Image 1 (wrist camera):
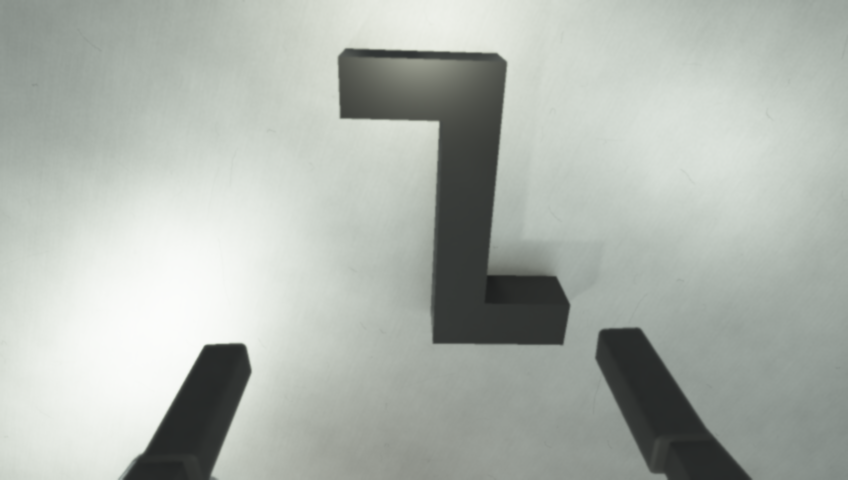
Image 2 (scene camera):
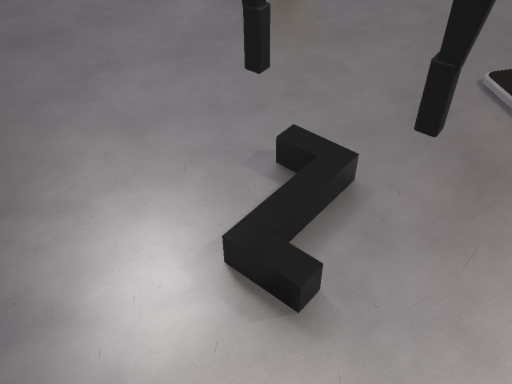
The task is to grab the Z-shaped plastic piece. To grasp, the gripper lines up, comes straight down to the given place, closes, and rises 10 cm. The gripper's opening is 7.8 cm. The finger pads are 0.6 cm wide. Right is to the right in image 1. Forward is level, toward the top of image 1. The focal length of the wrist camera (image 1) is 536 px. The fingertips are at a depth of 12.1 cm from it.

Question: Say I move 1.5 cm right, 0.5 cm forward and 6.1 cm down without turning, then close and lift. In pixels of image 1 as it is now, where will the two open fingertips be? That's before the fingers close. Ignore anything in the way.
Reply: [345, 222] and [585, 213]

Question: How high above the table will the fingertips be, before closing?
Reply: 2.4 cm

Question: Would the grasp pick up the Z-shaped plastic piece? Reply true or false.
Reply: false
